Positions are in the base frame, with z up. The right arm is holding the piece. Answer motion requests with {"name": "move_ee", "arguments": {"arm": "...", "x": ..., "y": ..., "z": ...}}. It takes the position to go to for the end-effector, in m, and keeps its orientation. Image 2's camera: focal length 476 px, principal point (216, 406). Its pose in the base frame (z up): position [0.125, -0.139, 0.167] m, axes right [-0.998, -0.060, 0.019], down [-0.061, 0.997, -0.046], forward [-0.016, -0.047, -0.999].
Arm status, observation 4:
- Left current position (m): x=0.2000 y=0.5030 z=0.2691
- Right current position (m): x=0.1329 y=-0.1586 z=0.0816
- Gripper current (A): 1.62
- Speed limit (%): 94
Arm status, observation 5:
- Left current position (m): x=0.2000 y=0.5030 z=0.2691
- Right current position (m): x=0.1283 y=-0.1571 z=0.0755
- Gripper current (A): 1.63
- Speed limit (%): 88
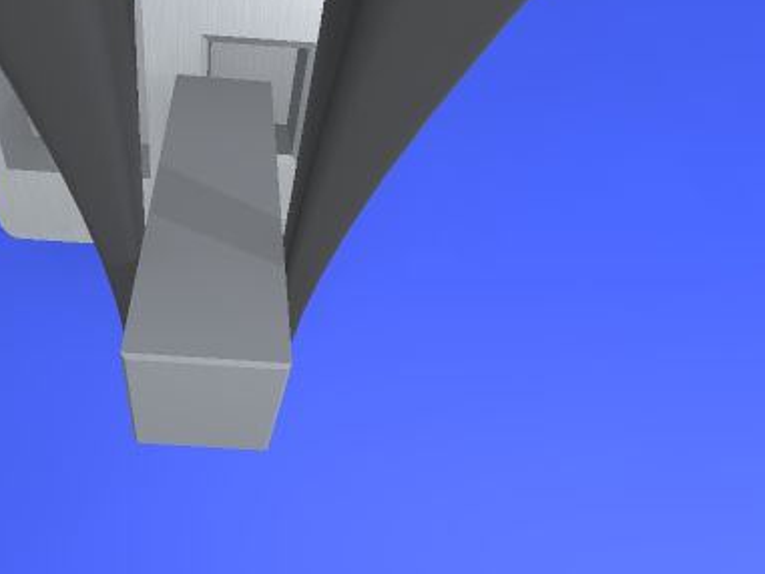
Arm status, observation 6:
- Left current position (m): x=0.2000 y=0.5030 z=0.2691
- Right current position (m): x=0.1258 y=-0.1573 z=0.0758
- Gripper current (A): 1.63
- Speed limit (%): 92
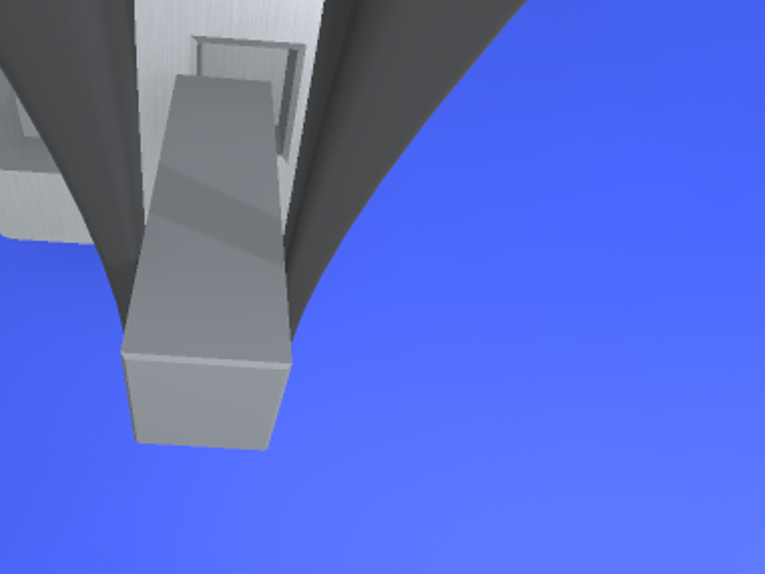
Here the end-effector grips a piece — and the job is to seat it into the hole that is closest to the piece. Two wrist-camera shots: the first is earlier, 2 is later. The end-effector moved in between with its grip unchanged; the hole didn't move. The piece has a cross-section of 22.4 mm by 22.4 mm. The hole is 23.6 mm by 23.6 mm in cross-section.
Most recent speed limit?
92%
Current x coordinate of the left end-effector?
0.2000 m
